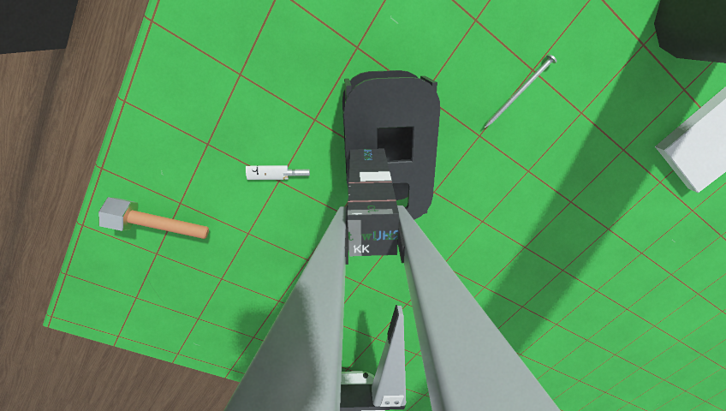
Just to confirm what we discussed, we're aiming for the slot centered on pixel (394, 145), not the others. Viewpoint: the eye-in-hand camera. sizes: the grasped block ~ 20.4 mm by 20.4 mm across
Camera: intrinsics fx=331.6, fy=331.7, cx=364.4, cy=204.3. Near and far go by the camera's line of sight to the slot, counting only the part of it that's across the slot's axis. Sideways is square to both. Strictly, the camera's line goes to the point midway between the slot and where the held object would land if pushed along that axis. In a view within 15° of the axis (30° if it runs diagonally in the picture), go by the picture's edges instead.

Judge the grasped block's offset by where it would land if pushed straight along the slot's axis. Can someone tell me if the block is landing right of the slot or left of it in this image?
It's landing left of it.
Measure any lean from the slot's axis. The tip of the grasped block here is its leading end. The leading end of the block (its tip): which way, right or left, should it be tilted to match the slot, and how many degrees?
Left, 4°
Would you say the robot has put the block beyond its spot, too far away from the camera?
Yes
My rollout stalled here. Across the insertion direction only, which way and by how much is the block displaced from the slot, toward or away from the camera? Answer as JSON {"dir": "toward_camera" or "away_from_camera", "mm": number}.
{"dir": "away_from_camera", "mm": 4.4}
